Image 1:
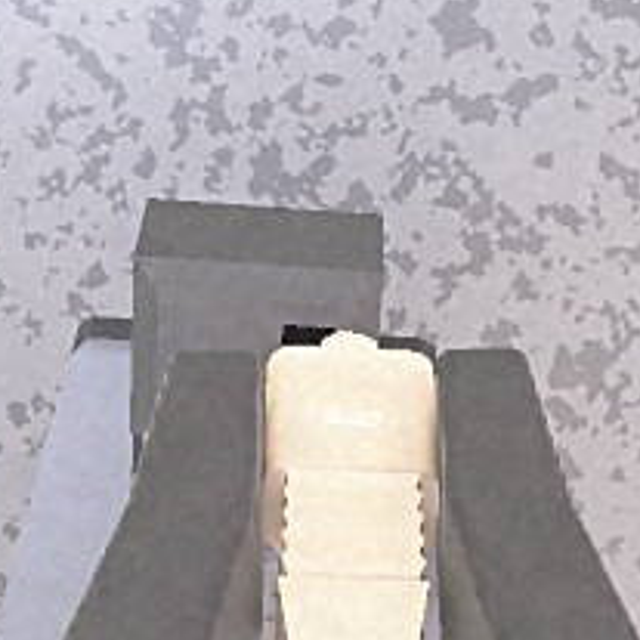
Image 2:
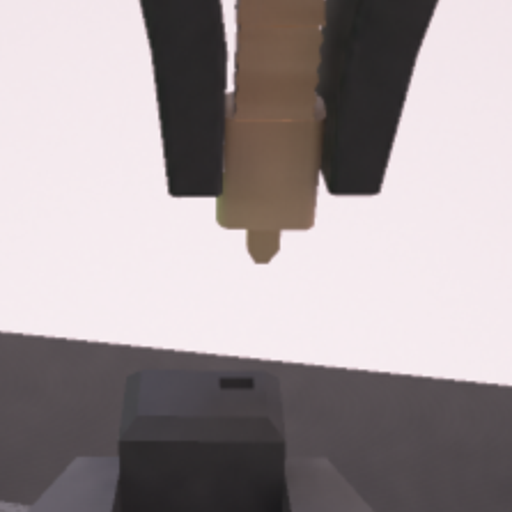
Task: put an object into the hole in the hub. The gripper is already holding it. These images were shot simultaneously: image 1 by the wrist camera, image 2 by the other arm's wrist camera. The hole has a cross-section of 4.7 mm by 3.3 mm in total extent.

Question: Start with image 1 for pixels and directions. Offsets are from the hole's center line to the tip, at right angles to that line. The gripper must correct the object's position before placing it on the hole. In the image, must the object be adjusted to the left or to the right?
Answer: To the left
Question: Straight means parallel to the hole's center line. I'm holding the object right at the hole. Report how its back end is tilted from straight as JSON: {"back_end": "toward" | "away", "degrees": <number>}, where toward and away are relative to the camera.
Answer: {"back_end": "away", "degrees": 9}
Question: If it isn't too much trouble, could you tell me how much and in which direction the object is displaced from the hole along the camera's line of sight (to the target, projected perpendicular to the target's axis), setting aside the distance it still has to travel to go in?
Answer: 7 mm toward the camera
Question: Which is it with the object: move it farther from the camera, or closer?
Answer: Move it farther from the camera, 7 mm.
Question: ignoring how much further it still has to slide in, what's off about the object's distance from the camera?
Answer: it's too close
